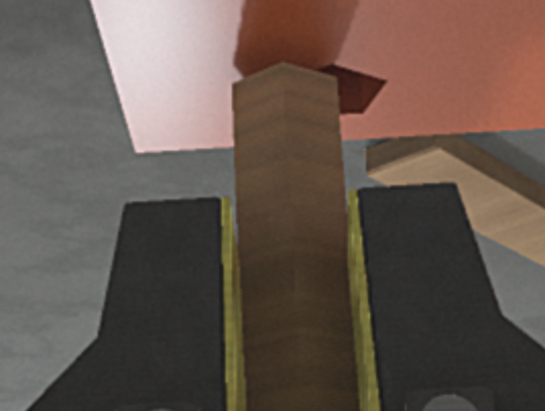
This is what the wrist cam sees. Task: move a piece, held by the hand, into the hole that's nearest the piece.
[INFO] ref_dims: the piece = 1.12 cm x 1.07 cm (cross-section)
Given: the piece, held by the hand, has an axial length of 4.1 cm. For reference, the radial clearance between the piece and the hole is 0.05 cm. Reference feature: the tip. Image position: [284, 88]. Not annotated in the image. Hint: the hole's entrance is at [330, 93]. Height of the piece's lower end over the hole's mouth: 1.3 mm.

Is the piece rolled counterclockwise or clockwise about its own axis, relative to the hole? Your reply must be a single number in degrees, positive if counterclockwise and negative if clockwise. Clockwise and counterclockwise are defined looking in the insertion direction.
1
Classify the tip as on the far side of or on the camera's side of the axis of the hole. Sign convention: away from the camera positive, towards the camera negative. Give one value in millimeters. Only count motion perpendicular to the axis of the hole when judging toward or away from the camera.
-4.2
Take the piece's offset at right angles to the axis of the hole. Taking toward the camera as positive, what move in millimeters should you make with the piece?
-4.2 mm
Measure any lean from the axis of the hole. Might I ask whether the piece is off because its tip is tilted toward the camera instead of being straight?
Yes
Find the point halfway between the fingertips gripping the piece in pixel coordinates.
[292, 257]
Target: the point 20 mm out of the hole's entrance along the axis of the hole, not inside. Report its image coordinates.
[345, 261]
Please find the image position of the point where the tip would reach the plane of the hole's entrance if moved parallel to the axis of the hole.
[283, 77]
